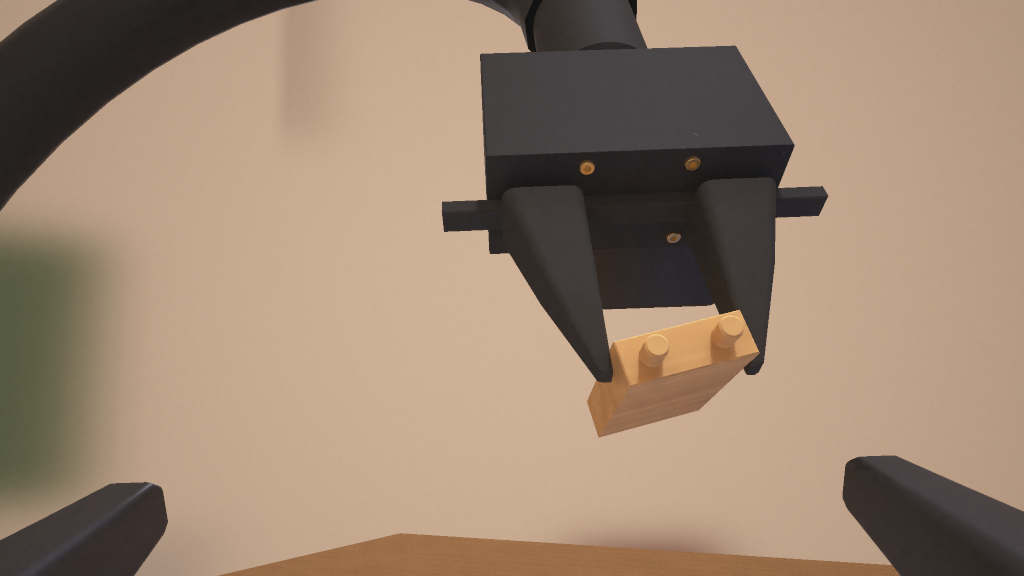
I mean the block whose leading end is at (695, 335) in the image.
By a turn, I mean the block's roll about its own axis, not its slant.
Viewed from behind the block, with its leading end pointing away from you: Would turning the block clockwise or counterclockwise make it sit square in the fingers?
counterclockwise
